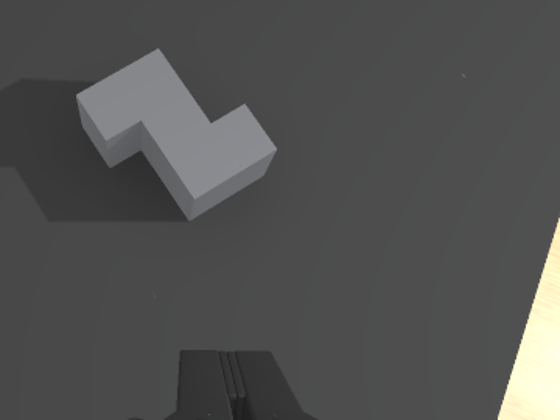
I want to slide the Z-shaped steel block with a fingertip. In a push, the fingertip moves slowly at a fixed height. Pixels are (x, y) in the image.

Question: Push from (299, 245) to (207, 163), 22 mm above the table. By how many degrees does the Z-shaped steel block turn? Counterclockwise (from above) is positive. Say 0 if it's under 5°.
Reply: 0
